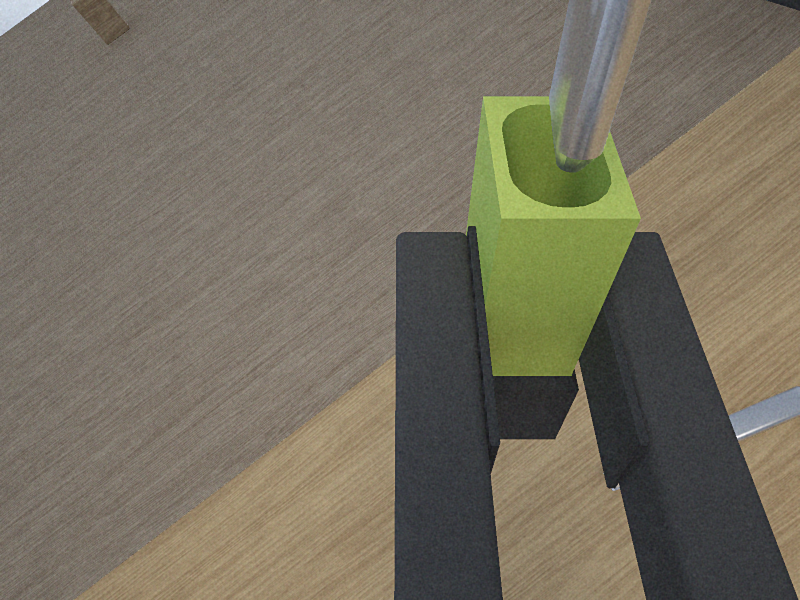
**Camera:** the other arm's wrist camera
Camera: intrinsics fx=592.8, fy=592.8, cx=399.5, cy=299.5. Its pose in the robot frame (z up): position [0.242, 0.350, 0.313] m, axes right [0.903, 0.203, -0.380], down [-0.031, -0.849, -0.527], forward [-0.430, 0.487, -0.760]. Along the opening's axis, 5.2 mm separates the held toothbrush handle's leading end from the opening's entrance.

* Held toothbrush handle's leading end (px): [567, 149]
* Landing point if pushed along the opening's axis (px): [558, 183]
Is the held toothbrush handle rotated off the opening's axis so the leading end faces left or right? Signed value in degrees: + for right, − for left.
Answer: 1
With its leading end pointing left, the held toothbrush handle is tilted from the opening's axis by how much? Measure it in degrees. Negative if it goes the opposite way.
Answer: -1
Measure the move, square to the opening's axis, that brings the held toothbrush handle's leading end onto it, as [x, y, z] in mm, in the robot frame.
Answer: [-1.1, 6.1, -0.5]
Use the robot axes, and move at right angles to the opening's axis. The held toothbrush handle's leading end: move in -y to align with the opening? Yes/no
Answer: No
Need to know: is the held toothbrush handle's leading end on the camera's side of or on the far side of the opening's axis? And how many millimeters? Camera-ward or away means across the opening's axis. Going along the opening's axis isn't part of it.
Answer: Camera's side, 6.0 mm
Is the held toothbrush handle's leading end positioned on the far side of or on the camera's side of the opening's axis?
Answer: Camera's side
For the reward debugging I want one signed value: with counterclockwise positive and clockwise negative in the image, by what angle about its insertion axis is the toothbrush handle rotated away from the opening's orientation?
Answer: -4°
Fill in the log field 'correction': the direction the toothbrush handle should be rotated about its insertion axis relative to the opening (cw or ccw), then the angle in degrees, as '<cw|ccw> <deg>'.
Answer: ccw 4
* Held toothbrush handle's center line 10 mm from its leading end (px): [588, 71]
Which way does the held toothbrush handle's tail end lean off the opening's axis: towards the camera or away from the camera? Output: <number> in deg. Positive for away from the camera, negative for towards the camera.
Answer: -1
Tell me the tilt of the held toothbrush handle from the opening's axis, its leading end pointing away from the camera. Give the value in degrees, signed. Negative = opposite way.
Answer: 1
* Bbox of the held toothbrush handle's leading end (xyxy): [552, 128, 583, 172]
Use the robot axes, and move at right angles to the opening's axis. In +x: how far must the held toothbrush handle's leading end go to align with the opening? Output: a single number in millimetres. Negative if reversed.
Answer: -1.1
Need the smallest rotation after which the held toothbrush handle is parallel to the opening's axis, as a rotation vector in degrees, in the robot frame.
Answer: [-1, 1, 0]
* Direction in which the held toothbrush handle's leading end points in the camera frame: [0.02, 0.60, 0.80]
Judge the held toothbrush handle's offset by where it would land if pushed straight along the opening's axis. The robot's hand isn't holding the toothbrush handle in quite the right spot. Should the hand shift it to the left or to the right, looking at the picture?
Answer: It should shift it to the left.
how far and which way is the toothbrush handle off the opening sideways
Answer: 1.5 mm right
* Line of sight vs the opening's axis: 53 degrees
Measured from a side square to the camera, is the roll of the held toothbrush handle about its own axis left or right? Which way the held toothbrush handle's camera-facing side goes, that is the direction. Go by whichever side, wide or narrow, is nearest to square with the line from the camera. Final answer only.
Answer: Right
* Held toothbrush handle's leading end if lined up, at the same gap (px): [562, 117]
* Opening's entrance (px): [554, 151]
